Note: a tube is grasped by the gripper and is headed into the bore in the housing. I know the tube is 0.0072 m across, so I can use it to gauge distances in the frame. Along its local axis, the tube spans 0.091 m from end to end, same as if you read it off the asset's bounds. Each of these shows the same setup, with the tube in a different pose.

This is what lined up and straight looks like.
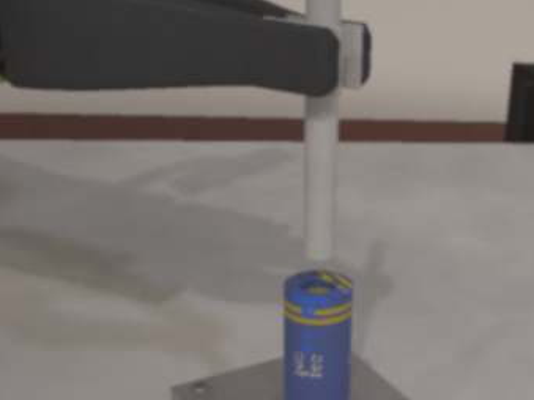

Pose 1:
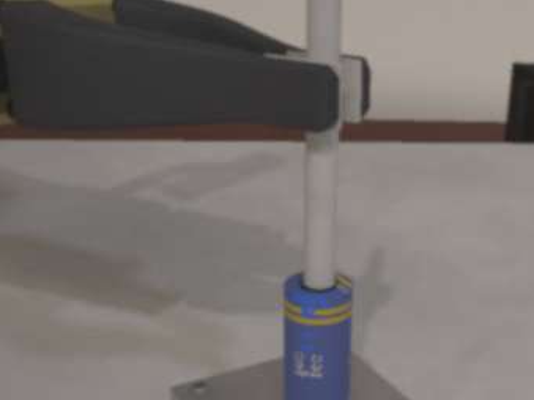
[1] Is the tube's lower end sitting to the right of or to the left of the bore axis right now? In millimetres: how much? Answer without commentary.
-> right, 0.1 mm

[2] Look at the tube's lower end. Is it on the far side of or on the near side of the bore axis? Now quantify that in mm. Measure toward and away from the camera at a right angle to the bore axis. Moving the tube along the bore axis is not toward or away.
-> far side, 0.4 mm

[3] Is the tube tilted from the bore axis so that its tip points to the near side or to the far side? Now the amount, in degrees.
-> 0°

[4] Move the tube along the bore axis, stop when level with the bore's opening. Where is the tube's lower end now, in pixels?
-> (319, 283)

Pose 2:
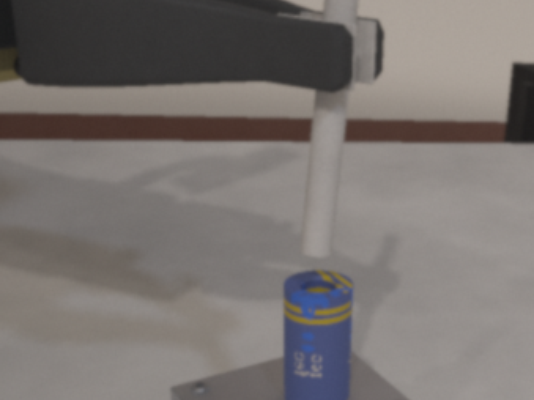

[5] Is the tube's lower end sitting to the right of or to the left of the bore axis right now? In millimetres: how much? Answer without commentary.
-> left, 0.8 mm

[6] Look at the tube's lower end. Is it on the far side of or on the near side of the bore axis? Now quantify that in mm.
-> near side, 1.5 mm

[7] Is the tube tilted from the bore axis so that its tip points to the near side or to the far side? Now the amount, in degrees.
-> near side, 7°

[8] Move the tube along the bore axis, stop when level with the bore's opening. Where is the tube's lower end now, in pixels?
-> (315, 286)

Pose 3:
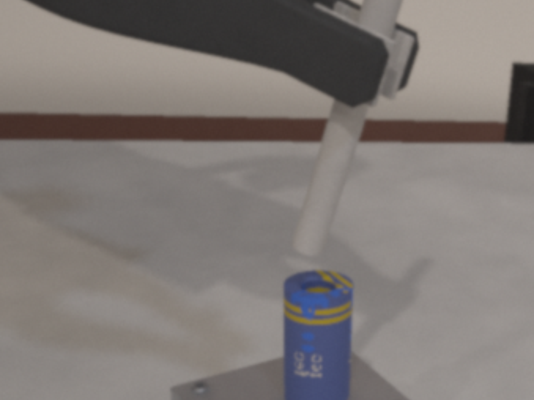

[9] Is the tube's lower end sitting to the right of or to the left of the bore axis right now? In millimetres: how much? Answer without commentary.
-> left, 2.6 mm

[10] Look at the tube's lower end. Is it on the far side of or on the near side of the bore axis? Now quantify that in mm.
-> near side, 4.3 mm

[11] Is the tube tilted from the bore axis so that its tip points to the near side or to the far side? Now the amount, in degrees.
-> far side, 9°

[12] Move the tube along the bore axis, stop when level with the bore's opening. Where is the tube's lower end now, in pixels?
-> (307, 291)

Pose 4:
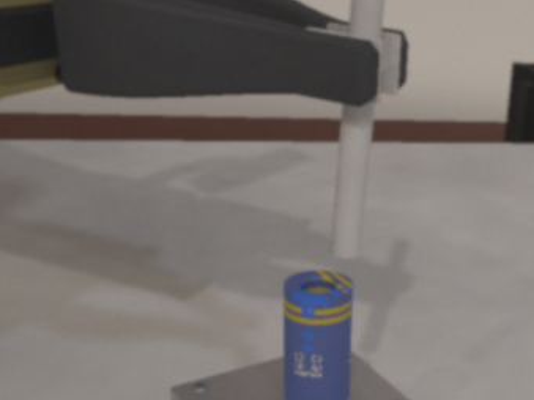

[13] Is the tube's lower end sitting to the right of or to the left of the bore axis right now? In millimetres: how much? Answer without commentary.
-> right, 6.1 mm

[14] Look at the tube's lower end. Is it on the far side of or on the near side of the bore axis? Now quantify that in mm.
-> far side, 6.2 mm

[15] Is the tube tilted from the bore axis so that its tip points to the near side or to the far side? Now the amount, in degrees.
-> near side, 1°

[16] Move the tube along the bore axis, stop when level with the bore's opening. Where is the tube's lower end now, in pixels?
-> (344, 273)
